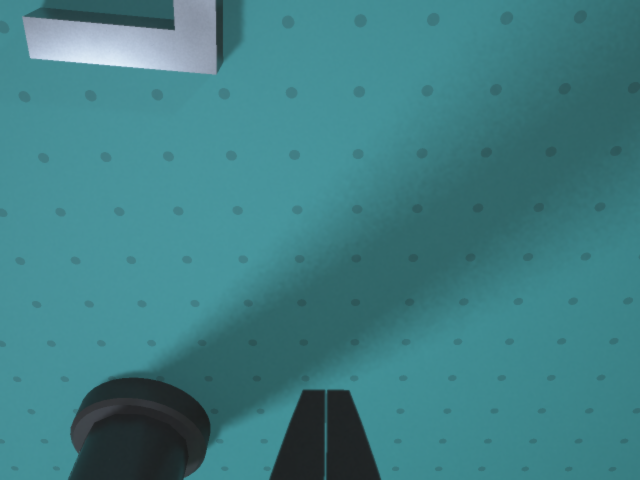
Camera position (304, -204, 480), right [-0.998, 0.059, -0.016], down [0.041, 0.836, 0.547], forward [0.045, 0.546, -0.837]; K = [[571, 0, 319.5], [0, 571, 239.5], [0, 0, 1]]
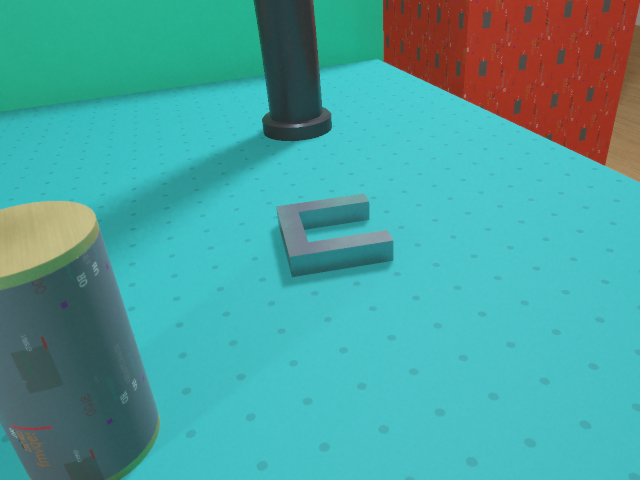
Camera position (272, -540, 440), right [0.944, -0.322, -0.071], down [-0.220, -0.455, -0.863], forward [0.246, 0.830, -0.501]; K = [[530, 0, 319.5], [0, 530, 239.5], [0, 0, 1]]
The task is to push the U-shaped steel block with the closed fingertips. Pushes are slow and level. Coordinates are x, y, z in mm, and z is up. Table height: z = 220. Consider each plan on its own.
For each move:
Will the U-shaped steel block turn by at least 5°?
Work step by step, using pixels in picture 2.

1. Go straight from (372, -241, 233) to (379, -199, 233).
Center of mass: (321, 233)
Path: (338, 269) to (326, 240)
The line of the push goes through the center of mass.
That leaves almost no lever to turn it.
Answer: No.

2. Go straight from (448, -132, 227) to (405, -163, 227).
Center of mass: (321, 233)
Path: (374, 196) to (342, 220)
The line of the push goes through the center of mass.
That leaves almost no lever to turn it.
Answer: No.

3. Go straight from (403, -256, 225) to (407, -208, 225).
Center of mass: (321, 233)
Path: (386, 279) to (365, 246)
Looking along the push, its line passes 29 mm right of the center of mass.
Pushing on the right turns it counterclockwise.
Answer: Yes.
